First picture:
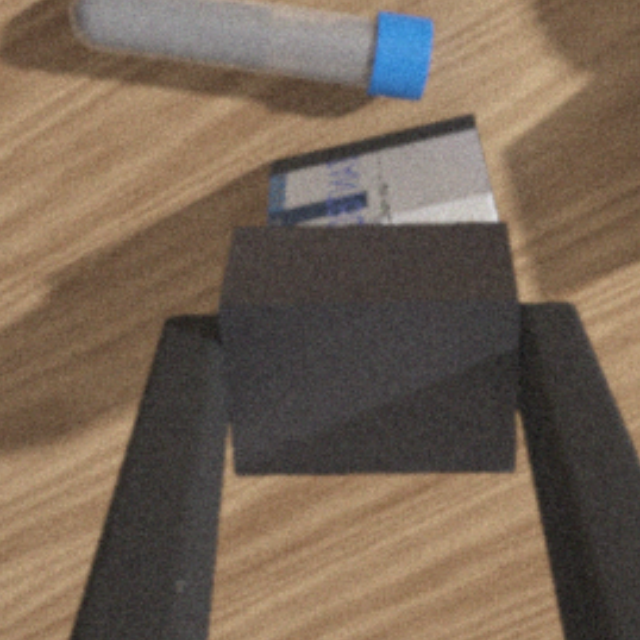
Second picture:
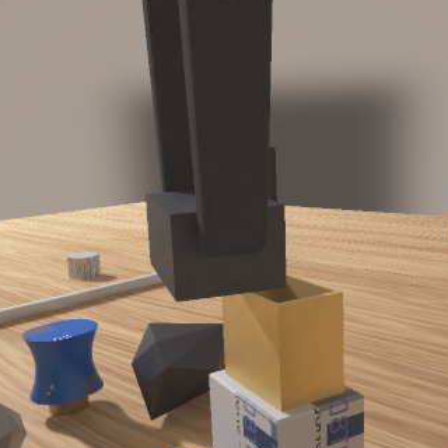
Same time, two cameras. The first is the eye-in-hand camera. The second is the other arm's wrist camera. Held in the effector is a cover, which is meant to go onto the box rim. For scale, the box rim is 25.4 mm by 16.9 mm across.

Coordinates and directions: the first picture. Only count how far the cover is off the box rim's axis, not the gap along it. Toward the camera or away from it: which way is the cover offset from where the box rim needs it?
Toward
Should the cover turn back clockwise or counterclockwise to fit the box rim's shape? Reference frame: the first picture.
counterclockwise
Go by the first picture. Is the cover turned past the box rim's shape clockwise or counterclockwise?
clockwise
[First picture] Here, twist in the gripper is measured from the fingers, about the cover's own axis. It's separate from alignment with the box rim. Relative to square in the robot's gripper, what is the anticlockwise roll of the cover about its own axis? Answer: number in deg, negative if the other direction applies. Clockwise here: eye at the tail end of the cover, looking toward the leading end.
0.5
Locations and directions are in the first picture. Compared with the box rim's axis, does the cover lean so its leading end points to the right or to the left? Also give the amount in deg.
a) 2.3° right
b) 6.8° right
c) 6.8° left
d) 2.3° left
a
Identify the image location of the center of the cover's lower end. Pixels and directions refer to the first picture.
[373, 305]
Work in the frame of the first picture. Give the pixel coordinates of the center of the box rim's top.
[405, 392]
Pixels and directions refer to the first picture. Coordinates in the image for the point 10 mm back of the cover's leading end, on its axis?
[372, 355]
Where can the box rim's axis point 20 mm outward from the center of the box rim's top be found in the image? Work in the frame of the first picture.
[415, 502]
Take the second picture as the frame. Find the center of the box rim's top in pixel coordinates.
[279, 286]
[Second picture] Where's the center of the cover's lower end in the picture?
[212, 275]
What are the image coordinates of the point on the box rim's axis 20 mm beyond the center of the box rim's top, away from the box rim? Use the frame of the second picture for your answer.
[276, 199]
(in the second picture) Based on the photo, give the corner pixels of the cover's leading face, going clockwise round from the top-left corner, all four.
[150, 264], [241, 255], [286, 288], [175, 302]
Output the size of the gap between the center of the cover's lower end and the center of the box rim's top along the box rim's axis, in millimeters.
5 mm
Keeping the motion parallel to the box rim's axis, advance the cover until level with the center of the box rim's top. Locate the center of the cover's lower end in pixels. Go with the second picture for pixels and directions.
[214, 299]
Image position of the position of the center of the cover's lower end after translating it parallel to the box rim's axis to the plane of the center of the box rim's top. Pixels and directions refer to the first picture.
[371, 281]
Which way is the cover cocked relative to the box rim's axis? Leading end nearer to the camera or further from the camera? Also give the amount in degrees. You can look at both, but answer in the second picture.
further, 2.3°
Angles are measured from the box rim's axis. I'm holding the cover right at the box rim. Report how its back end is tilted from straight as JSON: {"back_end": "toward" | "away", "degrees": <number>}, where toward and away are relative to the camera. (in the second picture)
{"back_end": "toward", "degrees": 2.3}
